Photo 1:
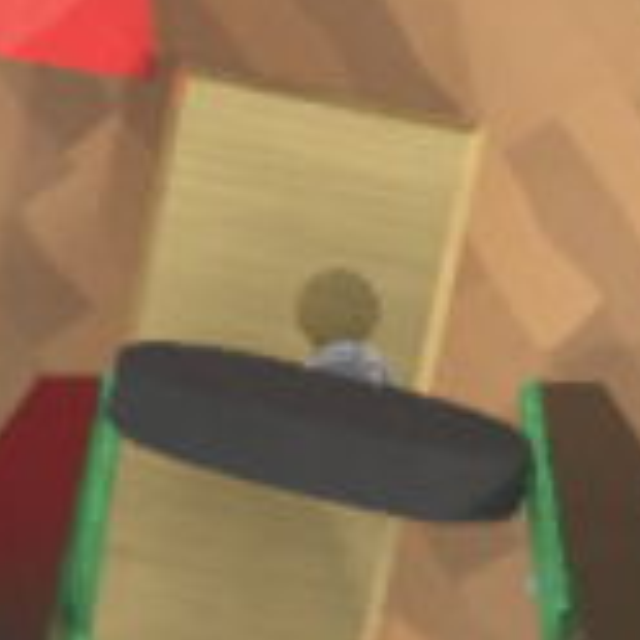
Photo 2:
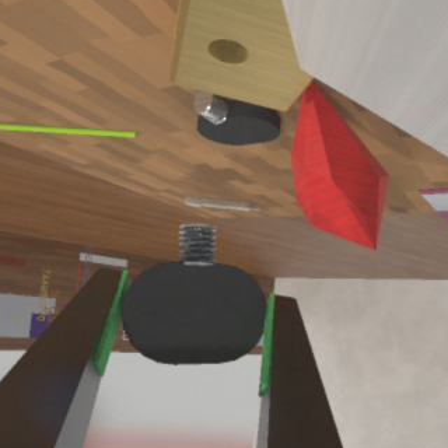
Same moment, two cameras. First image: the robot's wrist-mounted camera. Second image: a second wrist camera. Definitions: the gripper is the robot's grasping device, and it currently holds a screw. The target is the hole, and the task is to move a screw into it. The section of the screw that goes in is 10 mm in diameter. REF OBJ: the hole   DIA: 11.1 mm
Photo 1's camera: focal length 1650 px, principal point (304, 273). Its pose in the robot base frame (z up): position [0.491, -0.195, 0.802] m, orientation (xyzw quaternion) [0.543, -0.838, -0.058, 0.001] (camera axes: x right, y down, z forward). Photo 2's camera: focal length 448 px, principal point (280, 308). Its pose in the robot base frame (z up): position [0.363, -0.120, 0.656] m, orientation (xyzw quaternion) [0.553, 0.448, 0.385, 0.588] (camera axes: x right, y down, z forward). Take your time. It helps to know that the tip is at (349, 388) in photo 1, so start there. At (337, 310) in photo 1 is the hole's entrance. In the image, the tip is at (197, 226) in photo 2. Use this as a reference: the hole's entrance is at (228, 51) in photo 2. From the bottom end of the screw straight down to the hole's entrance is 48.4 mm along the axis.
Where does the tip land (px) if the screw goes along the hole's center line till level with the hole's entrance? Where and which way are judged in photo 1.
(361, 326)

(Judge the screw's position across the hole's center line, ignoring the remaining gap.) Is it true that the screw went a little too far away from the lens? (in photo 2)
No

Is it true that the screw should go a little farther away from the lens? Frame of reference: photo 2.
Yes

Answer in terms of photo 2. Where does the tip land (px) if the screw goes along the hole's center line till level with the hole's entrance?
(216, 45)

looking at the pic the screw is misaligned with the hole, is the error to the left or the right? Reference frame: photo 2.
to the left

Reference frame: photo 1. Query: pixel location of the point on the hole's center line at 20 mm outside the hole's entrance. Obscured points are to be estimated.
(330, 330)

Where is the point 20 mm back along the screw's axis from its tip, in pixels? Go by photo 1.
(322, 422)

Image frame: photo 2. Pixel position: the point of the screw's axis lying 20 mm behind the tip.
(196, 302)

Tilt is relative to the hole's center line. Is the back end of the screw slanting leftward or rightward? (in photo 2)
It slants rightward.

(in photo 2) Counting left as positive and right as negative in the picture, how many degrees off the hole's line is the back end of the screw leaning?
-5.1°

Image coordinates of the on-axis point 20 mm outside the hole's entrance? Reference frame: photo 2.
(221, 125)

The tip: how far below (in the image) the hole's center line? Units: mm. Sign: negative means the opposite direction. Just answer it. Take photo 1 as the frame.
2.1

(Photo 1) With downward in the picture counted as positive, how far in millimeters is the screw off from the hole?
+2.1 mm
